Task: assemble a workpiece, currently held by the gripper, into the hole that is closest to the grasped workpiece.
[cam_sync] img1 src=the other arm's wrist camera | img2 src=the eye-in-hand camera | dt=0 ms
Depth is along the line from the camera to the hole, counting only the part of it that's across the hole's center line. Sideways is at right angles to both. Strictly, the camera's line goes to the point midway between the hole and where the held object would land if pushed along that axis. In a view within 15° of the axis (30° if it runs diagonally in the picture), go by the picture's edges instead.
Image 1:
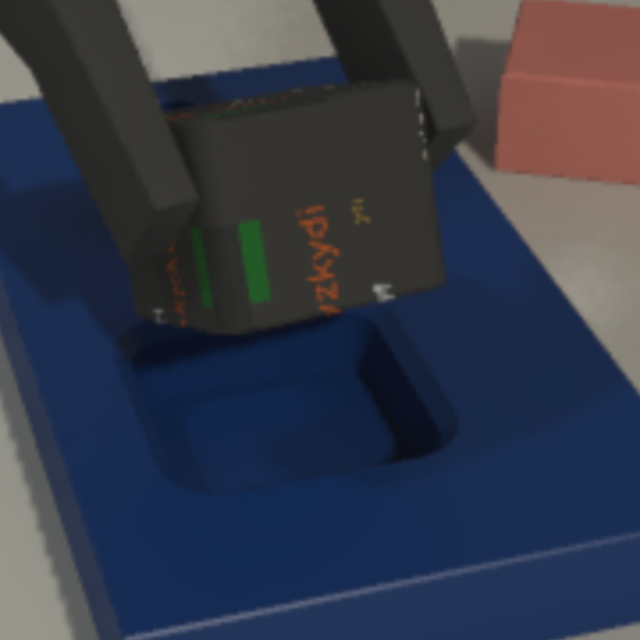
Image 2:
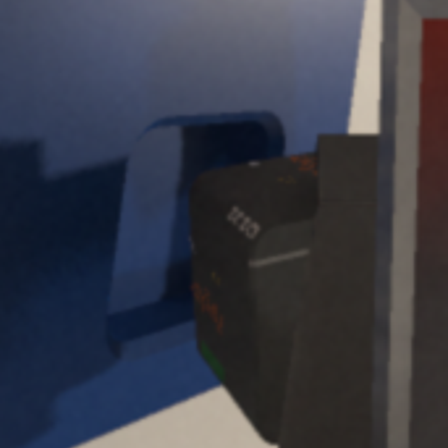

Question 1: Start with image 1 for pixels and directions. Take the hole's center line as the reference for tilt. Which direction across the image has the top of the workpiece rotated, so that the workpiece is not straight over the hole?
Left

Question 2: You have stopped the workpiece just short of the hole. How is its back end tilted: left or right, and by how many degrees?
Left, 8.7°

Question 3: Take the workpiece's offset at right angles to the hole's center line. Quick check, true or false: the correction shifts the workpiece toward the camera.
False

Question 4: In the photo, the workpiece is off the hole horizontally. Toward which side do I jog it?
The left side

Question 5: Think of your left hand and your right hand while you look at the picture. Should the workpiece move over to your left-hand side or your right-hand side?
It should move over to the left-hand side.

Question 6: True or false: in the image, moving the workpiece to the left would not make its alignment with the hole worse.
True

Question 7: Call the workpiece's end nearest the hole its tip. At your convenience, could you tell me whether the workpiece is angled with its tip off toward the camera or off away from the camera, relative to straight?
Toward

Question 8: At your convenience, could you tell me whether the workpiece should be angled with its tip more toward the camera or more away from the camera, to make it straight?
Away

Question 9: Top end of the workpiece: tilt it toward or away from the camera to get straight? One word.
toward
